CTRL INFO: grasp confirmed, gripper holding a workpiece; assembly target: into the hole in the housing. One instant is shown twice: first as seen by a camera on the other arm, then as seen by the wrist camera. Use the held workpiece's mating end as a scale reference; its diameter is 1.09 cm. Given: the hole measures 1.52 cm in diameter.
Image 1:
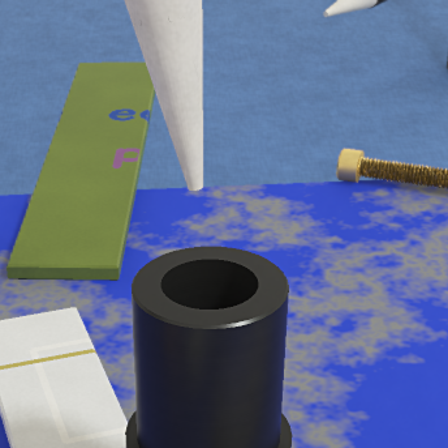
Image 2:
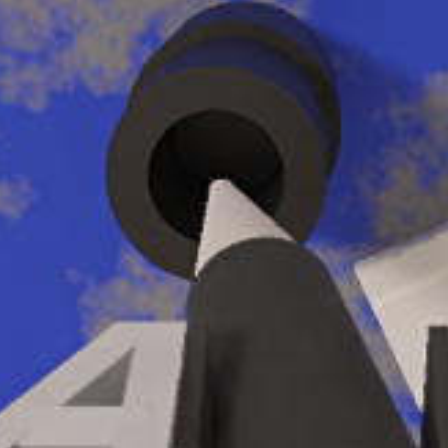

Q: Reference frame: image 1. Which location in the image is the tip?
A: [195, 187]

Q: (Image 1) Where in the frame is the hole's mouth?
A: [209, 283]

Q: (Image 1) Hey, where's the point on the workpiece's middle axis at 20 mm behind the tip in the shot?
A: [172, 50]

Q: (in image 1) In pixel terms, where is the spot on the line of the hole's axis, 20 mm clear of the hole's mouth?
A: [210, 165]

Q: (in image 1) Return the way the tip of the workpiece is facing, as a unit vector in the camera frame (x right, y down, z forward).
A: [0.21, 0.85, 0.48]

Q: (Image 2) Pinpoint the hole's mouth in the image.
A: [216, 178]

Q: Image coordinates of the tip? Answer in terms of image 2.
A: [221, 190]

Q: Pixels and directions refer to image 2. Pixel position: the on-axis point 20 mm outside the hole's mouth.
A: [201, 222]

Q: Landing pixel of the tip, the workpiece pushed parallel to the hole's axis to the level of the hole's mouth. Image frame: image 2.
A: [232, 155]

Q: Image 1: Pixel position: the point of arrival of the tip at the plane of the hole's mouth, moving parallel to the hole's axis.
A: [195, 291]

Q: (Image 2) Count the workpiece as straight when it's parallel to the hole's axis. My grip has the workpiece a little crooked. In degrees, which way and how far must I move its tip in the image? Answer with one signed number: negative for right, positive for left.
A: -10°

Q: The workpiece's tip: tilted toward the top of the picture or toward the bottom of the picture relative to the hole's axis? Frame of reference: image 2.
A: up

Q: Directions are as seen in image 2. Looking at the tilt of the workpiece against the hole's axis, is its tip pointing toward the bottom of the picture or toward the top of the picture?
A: up

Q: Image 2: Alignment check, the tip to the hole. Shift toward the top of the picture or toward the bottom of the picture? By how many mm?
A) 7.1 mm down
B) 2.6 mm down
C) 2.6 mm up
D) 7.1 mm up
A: B

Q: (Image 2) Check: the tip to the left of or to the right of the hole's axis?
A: right

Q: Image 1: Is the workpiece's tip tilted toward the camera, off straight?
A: Yes.

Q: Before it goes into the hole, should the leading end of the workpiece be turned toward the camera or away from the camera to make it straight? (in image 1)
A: away

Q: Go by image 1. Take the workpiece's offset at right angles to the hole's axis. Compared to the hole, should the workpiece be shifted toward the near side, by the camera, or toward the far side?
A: Toward the far side, 2.4 mm.

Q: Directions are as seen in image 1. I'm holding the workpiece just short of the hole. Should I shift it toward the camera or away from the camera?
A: I should shift it away from the camera.
